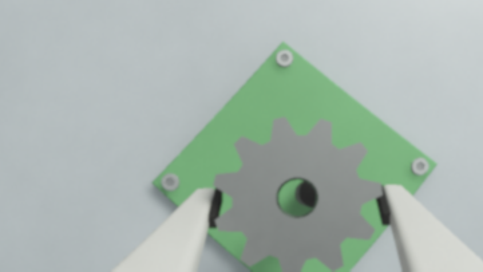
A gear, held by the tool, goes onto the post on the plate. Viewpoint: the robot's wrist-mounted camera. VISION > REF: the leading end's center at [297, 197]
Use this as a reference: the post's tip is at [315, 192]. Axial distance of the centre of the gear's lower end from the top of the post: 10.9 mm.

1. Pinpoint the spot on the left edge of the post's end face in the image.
[304, 192]
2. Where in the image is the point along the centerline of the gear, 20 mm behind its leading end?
[297, 197]
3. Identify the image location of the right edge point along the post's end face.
[326, 191]
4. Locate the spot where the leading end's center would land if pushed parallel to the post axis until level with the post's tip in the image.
[296, 197]
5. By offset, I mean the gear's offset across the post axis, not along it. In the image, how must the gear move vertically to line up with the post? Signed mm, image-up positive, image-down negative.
+1 mm
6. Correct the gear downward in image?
No
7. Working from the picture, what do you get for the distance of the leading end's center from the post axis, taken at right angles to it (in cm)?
0.6 cm
